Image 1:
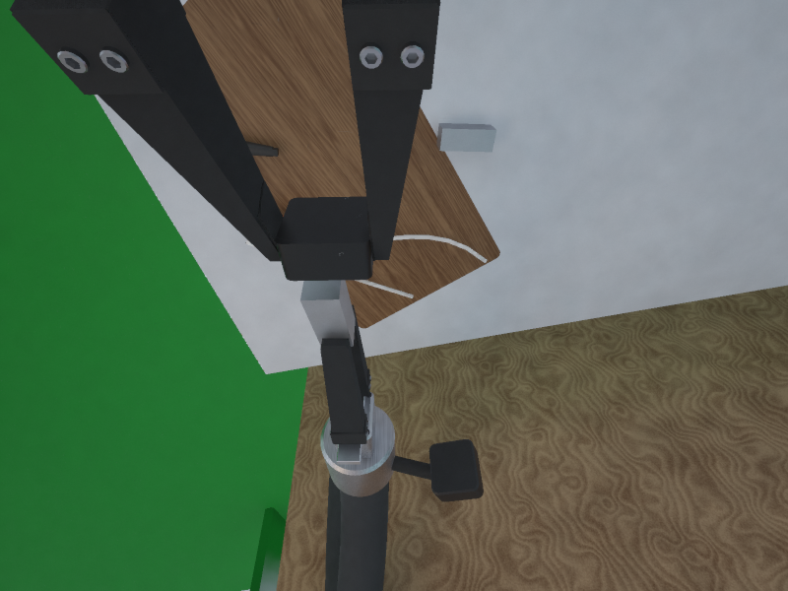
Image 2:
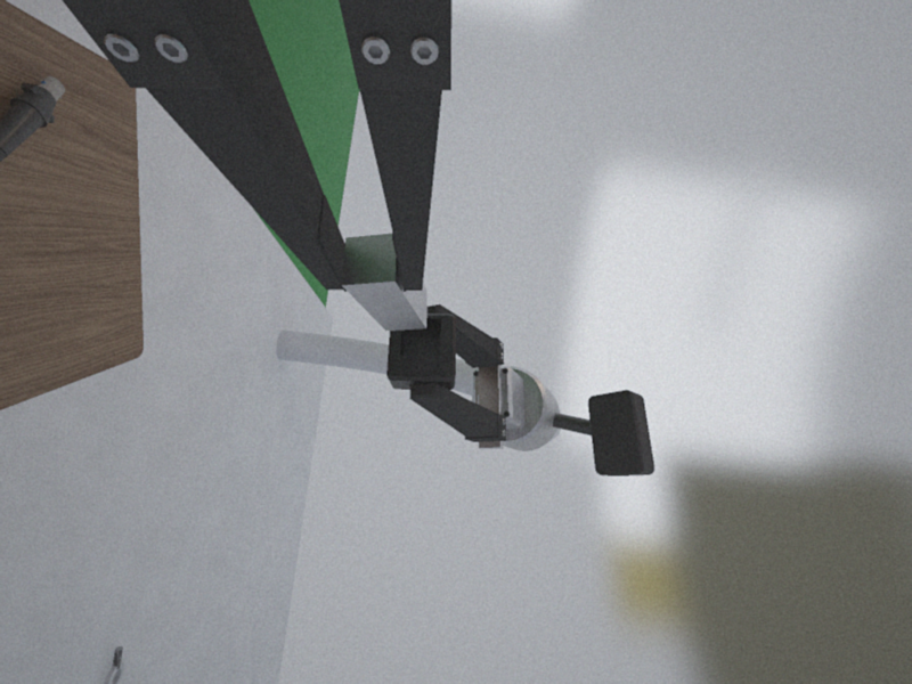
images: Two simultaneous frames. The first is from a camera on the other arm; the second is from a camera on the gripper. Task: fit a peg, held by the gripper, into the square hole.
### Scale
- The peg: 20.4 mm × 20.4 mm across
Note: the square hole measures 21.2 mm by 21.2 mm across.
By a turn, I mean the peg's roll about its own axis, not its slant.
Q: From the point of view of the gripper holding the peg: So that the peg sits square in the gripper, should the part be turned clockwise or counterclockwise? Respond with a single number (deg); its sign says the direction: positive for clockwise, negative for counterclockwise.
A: 0.2

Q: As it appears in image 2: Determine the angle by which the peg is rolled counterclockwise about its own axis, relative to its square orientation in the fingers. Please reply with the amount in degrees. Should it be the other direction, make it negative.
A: 0.2
